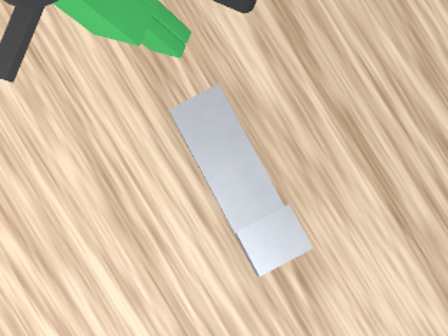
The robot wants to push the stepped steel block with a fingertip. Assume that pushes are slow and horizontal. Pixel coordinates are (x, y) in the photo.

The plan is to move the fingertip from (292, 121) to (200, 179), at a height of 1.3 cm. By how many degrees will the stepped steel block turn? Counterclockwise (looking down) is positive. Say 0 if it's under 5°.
44
